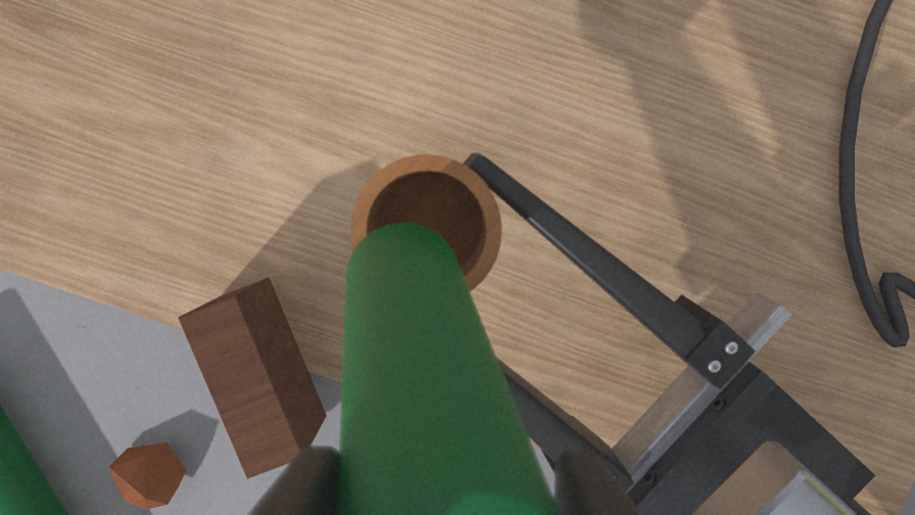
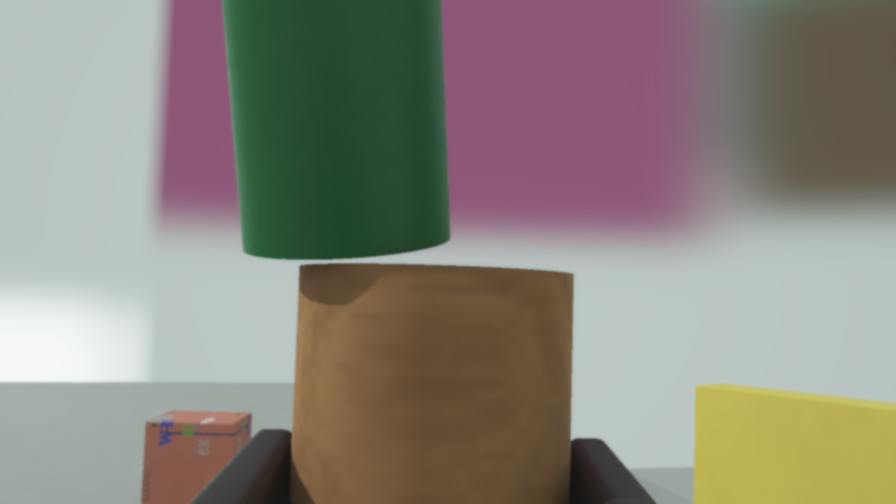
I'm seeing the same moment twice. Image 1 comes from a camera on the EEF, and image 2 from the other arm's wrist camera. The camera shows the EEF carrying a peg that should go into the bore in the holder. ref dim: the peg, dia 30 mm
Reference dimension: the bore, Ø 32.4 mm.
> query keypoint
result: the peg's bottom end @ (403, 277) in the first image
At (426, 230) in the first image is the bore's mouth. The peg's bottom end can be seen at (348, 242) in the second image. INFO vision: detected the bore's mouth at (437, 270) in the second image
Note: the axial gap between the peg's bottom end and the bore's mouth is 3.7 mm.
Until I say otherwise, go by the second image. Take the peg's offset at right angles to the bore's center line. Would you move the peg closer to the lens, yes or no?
No
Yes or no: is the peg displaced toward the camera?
Yes
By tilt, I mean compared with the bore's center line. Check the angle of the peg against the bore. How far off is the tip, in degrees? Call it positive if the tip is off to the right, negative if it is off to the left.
+5°
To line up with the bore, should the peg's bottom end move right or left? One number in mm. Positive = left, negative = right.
-13.3
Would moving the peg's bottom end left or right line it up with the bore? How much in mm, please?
Right, 13.3 mm
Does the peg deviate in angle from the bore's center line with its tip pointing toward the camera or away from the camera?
Away
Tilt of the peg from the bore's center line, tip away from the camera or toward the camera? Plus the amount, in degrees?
Away, 13°
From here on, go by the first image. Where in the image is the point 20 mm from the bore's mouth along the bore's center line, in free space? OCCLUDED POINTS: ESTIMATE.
(423, 236)
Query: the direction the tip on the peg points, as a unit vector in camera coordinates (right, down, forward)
[-0.12, -0.30, 0.95]
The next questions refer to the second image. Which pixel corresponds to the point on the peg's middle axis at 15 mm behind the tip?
(341, 138)
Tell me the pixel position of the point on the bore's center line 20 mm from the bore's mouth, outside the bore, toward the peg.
(441, 139)
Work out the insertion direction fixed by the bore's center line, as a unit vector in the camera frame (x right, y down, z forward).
[-0.03, 1.00, -0.06]
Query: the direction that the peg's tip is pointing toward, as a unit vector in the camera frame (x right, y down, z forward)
[0.04, 0.99, 0.16]
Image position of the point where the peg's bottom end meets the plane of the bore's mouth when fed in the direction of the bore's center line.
(347, 267)
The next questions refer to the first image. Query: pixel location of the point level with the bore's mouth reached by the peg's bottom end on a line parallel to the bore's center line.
(403, 275)
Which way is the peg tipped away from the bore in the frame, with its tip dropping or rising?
rising
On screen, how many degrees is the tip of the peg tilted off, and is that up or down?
12°, up
